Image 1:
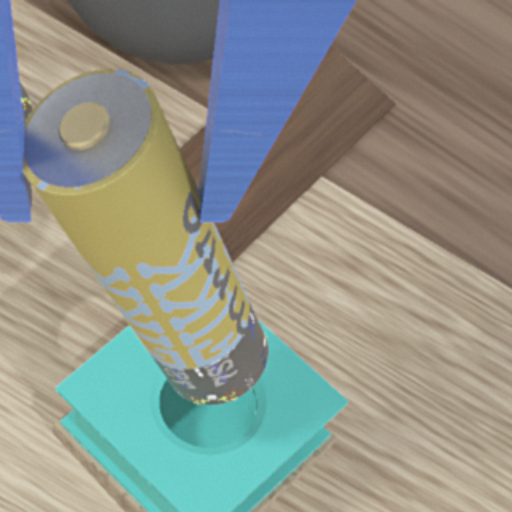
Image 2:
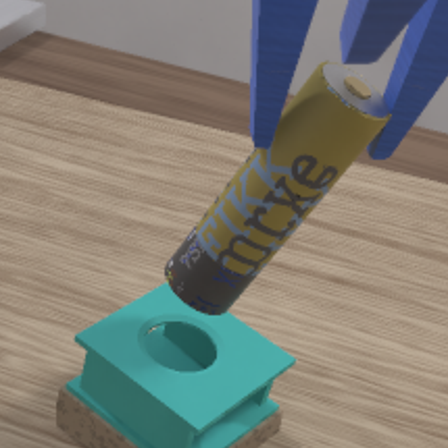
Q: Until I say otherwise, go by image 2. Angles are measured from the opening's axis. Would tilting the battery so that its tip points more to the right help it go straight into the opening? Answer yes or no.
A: yes
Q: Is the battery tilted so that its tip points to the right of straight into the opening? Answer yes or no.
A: no
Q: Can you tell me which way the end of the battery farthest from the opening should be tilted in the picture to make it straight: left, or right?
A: Left
